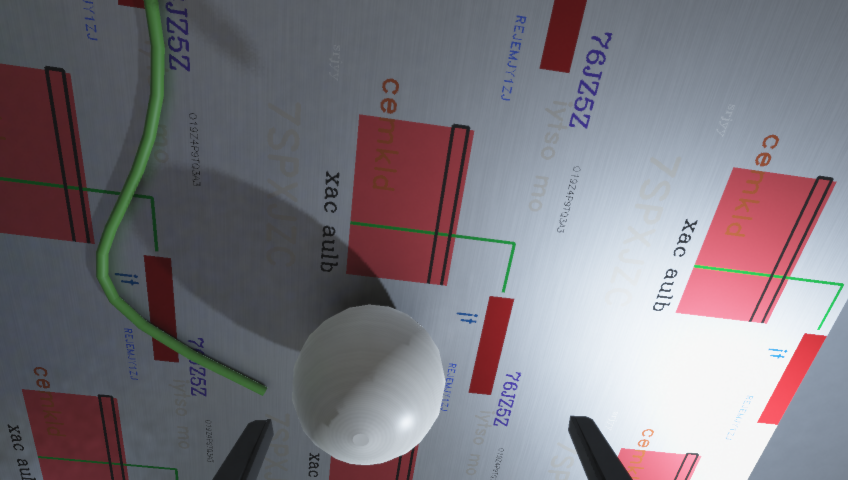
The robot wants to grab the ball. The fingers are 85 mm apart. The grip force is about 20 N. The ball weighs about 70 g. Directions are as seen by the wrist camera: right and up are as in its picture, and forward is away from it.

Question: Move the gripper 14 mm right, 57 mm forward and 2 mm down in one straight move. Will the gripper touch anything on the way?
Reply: Yes
